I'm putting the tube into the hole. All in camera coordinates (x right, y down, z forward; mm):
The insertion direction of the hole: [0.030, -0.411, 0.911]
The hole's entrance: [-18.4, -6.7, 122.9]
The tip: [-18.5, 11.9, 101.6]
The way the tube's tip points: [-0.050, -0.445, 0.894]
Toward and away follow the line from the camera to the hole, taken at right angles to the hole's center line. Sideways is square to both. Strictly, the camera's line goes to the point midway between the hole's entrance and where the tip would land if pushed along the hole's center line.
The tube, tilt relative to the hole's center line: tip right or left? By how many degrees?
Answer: Left, 5 deg
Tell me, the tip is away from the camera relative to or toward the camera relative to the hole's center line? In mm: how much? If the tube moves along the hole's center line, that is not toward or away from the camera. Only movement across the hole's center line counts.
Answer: Away, 7.2 mm
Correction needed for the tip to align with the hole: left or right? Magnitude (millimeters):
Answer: Left, 3.9 mm
